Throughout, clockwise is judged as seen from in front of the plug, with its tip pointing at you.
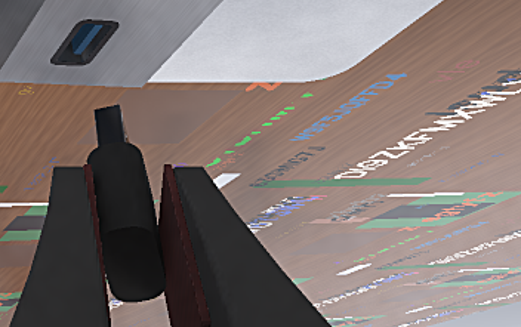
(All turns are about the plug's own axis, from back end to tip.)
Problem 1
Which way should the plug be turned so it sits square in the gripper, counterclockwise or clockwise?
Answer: Counterclockwise
